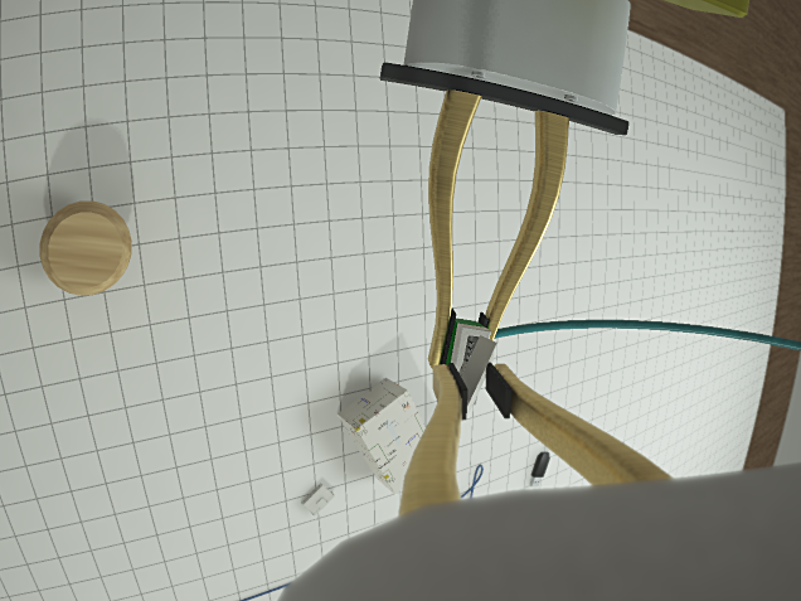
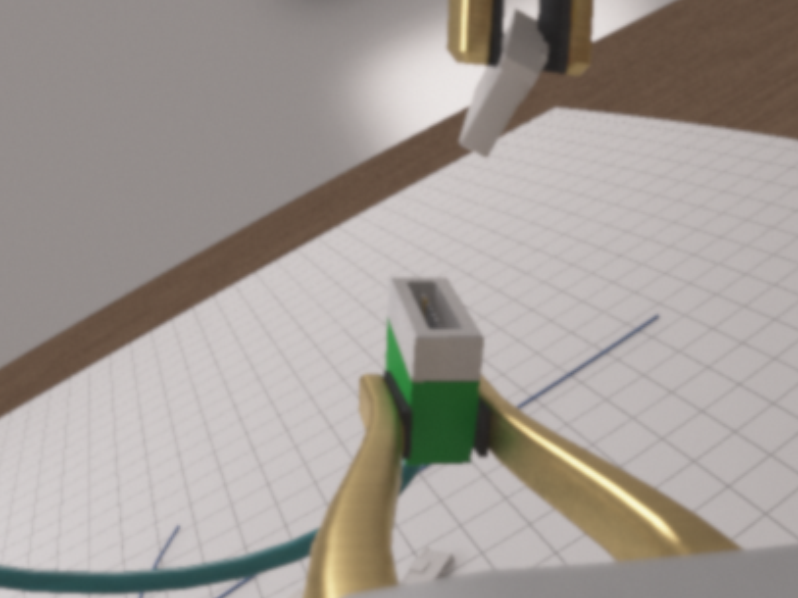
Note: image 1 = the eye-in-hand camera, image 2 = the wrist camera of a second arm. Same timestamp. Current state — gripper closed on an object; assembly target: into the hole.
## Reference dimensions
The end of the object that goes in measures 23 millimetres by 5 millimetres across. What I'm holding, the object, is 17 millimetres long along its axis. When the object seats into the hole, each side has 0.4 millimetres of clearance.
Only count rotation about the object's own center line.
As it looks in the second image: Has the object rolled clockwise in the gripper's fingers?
yes

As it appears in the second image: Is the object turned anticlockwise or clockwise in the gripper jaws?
clockwise

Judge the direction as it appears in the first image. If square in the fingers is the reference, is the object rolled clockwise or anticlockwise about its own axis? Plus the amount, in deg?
28° clockwise
